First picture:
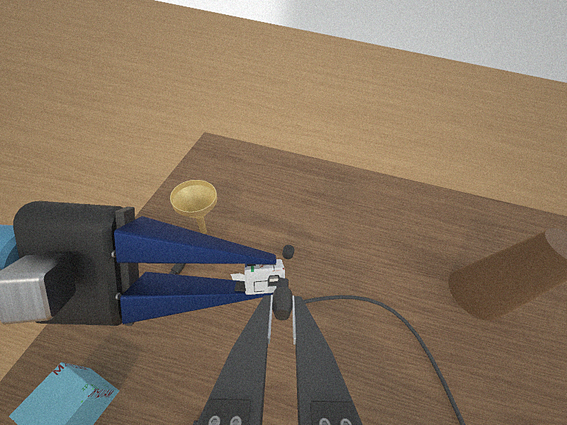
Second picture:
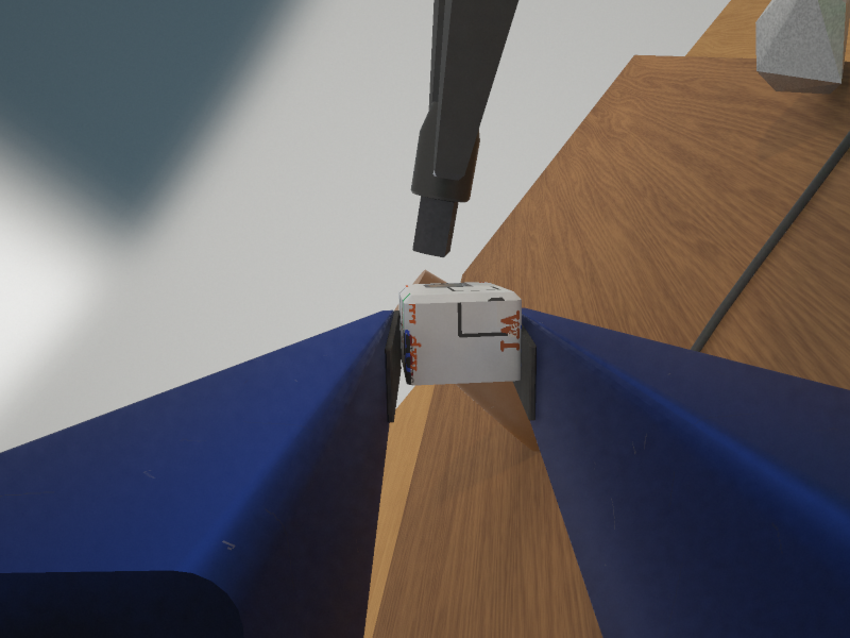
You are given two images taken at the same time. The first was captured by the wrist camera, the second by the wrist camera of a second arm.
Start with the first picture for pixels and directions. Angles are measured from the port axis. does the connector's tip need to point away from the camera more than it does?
yes

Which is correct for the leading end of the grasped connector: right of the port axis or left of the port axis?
Right

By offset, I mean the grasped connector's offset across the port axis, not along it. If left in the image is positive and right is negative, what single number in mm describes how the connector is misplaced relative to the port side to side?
-6 mm

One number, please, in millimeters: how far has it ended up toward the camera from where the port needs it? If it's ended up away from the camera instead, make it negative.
+1 mm

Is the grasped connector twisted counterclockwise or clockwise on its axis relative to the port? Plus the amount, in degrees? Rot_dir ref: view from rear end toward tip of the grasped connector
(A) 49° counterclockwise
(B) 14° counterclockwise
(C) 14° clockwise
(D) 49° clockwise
C

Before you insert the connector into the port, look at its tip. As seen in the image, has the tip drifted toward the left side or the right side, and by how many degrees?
The right side, 11 degrees
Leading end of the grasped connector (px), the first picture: [282, 281]
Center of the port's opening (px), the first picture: [274, 280]
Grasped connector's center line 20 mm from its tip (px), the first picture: [282, 302]
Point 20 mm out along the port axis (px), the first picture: [277, 295]
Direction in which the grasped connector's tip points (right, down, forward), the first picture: [0.01, -0.41, 0.91]
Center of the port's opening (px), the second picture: [446, 285]
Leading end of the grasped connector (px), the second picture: [431, 252]
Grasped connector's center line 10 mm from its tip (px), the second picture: [438, 206]
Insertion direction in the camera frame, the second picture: [0.03, 0.99, 0.13]
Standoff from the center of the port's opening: 0.007 m
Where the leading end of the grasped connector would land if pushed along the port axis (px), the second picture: [431, 284]
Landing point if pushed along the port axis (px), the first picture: [281, 276]
